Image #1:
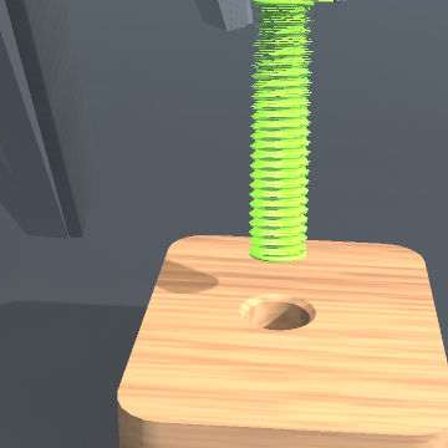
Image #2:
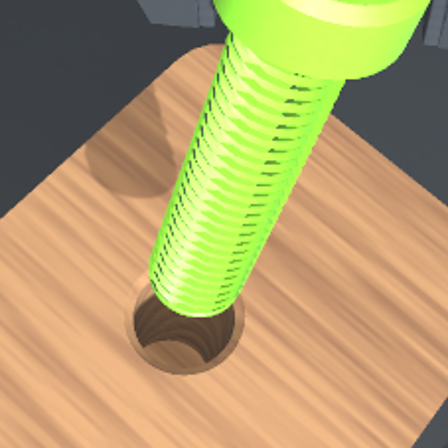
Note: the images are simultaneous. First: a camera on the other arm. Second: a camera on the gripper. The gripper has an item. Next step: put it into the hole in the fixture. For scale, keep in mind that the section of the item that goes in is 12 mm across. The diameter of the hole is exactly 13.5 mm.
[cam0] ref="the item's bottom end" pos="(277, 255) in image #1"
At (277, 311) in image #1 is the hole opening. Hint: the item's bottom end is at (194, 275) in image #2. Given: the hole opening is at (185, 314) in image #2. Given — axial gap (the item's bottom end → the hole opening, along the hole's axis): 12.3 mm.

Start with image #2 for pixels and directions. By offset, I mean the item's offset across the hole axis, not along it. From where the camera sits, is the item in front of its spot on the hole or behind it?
behind
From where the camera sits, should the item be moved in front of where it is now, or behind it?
in front
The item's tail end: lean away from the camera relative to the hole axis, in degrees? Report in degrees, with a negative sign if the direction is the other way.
+11
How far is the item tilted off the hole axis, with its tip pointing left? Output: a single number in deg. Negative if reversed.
+4
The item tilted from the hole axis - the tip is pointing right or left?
Left
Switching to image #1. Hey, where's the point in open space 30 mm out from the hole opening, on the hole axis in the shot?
(283, 175)
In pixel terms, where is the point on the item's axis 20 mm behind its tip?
(279, 157)
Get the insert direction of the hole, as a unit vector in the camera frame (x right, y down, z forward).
[-0.04, 0.89, 0.46]
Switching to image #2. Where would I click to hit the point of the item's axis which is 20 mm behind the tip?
(233, 184)
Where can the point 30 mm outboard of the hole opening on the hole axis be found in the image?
(208, 227)
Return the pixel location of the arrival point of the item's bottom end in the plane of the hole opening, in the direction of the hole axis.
(186, 307)
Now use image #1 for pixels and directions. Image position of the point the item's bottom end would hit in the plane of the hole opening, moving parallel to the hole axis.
(275, 309)
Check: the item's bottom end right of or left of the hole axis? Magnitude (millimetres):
0 mm
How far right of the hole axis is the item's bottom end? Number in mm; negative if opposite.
0
